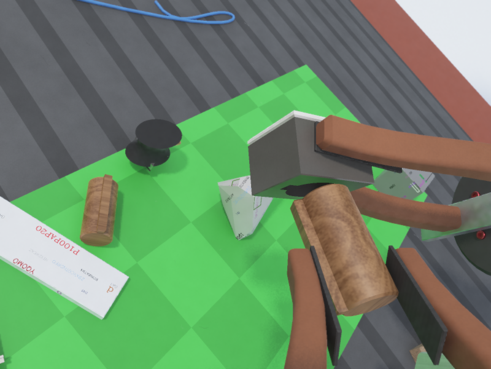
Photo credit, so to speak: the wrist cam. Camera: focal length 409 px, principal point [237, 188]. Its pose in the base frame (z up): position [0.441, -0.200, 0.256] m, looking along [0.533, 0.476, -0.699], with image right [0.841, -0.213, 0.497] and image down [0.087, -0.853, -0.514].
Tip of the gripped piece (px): [322, 197]
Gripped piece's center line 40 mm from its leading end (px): [366, 296]
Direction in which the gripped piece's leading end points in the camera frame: [-0.26, -0.82, 0.51]
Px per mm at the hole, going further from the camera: 0.6
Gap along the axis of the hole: 6 mm
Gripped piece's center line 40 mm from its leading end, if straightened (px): [335, 305]
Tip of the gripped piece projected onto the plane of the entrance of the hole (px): [320, 183]
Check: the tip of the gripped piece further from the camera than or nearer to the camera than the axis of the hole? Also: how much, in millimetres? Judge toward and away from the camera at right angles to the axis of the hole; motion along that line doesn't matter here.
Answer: Nearer, 9 mm
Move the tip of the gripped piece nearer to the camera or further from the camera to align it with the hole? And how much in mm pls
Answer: Further, 9 mm
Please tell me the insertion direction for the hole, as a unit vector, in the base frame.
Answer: [0.00, 0.96, 0.28]
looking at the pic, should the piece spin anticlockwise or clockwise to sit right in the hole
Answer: clockwise
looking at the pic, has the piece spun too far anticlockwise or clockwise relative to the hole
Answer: anticlockwise
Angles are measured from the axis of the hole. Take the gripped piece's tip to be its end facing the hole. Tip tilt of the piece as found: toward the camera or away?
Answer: As found, the tip is tilted 14° away from the camera.
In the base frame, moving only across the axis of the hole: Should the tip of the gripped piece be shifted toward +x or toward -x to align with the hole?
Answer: +x
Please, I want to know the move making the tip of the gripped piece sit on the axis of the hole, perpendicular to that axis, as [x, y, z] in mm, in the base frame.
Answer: [3.7, 2.6, -8.8]
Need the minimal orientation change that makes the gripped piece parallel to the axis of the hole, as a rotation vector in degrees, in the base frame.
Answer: [20, 0, -1]
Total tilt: 20 deg
